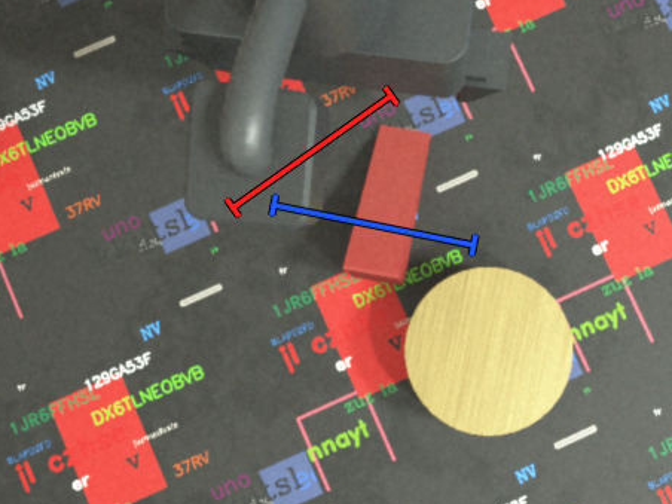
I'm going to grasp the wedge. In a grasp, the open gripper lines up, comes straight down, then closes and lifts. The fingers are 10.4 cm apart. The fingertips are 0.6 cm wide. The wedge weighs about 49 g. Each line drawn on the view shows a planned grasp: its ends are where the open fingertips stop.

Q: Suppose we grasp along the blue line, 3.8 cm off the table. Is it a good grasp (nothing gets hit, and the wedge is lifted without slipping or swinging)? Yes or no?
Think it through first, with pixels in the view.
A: Open fingertips: (273, 205) and (473, 245)
Way in: clear.
Between the pads: nothing. They close 0.7 cm short of it.
Answer: No
